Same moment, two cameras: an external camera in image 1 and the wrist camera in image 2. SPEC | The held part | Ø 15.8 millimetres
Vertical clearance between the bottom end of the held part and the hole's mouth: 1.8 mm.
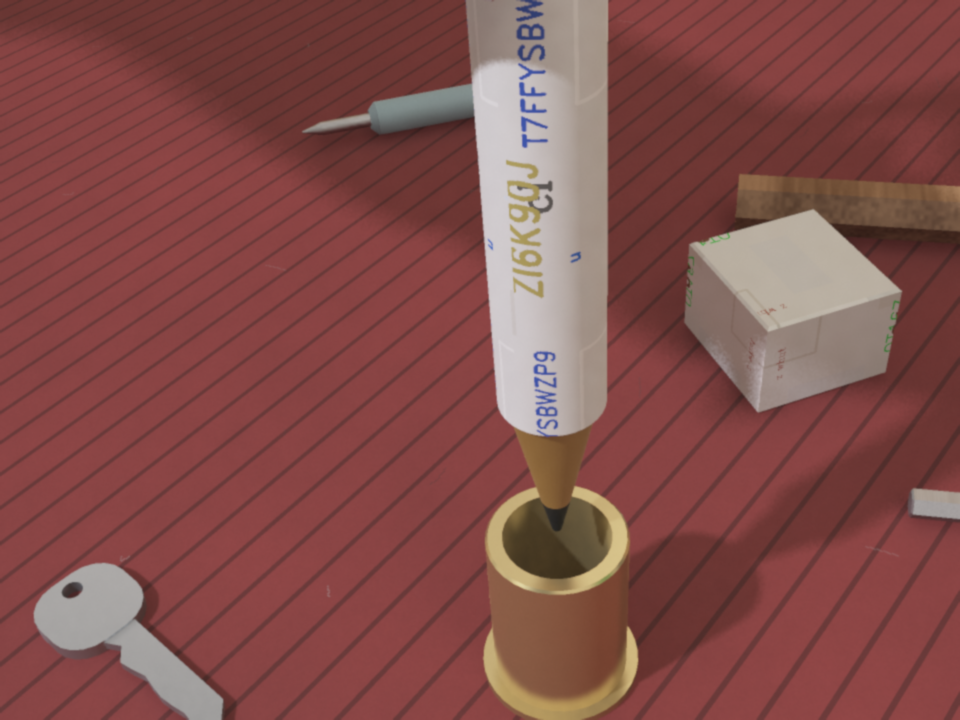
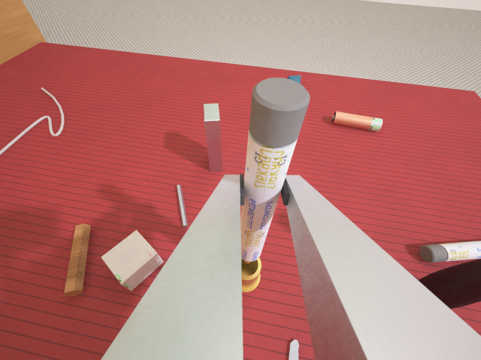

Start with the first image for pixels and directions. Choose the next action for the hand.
It's lined up and straight, so guide it straight in.
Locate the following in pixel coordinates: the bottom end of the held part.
(556, 527)
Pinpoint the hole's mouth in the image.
(557, 535)
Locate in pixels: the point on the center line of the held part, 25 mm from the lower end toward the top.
(552, 415)
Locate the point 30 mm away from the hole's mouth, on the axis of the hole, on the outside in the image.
(553, 397)
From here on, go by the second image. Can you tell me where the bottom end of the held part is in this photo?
(246, 263)
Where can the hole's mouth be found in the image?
(246, 264)
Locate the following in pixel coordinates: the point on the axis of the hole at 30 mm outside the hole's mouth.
(249, 249)
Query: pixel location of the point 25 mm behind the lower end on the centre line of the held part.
(249, 251)
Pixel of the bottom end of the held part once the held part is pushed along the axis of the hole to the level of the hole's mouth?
(246, 264)
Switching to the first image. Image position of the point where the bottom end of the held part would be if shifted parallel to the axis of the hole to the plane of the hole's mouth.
(557, 535)
